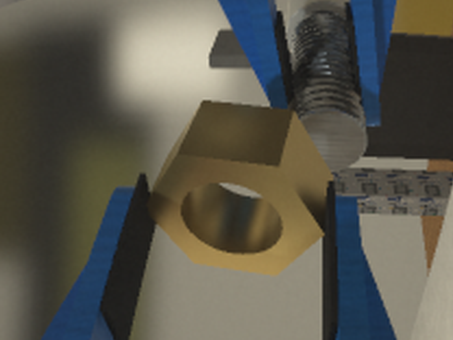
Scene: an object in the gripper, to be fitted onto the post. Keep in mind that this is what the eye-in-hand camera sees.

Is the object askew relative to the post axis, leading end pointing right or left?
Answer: right

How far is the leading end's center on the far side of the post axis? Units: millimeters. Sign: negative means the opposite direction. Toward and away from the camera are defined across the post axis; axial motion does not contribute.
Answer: -2.8

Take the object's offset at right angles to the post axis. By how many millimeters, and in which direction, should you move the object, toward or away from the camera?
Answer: 2.8 mm away from the camera

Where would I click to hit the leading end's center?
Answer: (248, 163)

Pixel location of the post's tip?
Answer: (327, 144)

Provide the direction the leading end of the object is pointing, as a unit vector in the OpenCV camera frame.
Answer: [0.13, -0.74, 0.66]

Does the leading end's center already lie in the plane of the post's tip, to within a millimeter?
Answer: no

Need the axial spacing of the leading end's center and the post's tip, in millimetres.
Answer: 11.3

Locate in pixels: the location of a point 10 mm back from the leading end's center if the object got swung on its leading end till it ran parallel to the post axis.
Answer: (244, 196)

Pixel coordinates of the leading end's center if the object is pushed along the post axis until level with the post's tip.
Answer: (253, 131)
